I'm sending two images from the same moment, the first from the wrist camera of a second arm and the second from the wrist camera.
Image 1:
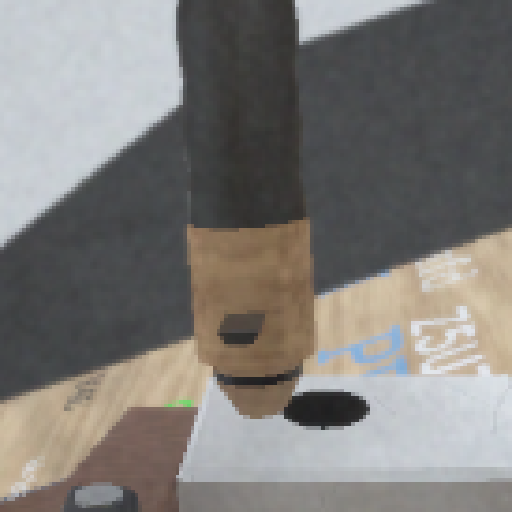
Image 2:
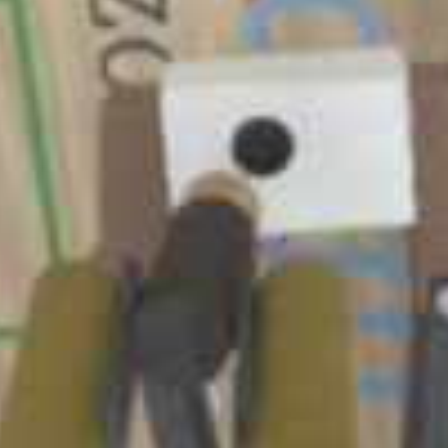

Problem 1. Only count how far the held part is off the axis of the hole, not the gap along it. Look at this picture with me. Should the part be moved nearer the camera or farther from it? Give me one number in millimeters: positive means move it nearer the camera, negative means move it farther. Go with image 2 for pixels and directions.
+7.6 mm
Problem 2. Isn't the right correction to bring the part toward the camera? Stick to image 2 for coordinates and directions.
Yes
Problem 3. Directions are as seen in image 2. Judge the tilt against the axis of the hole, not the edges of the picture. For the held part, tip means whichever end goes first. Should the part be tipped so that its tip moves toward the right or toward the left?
Its tip should move toward the left.
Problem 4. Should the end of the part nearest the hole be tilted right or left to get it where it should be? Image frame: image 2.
left
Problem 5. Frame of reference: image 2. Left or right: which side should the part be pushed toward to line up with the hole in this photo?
right
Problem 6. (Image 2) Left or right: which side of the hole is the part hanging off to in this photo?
left
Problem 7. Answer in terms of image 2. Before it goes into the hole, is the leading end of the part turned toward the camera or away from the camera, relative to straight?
away
